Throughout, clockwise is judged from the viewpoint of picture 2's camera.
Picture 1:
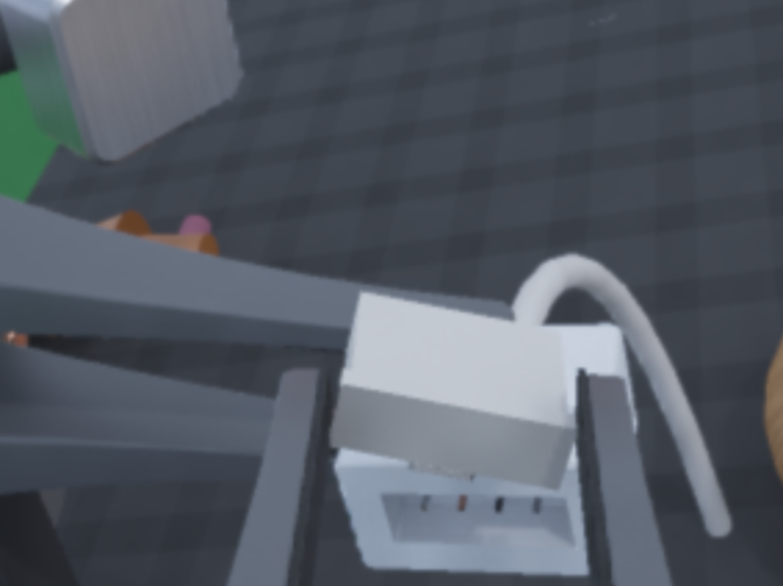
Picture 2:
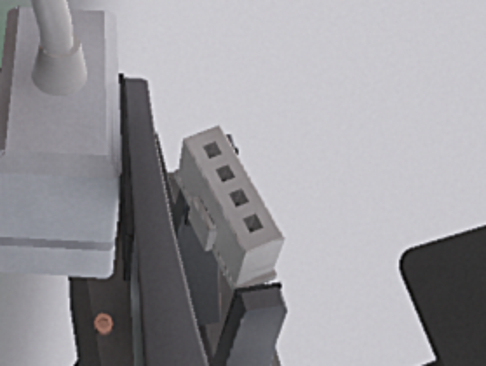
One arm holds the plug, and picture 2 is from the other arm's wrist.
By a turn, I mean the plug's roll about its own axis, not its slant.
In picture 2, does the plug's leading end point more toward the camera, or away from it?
Toward
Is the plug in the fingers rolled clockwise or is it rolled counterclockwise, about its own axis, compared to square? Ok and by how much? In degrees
Counterclockwise, 13 degrees
